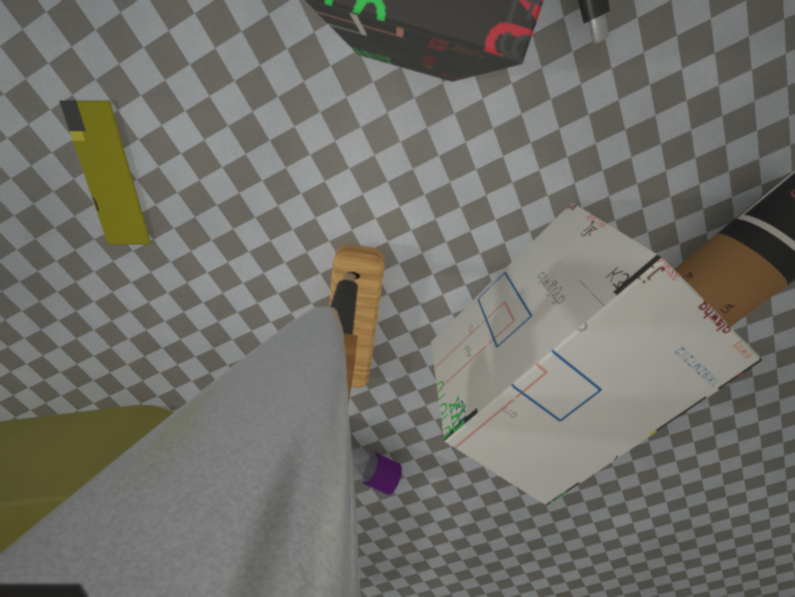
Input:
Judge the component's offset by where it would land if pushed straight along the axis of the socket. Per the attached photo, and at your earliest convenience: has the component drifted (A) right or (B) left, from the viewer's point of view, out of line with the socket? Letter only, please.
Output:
B
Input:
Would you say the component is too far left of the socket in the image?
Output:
Yes
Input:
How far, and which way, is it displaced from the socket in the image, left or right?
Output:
1.1 mm left
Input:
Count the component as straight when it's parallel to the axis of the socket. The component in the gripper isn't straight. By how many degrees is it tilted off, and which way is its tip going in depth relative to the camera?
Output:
9.5°, tip toward the camera
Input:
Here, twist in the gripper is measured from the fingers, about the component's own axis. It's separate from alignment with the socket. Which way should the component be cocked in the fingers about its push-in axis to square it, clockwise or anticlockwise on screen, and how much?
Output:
anticlockwise, 7.9°
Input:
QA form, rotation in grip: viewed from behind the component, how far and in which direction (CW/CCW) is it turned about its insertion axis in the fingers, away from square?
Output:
7.9° CW
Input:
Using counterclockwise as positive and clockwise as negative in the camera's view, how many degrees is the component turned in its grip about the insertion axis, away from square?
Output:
-7.9°
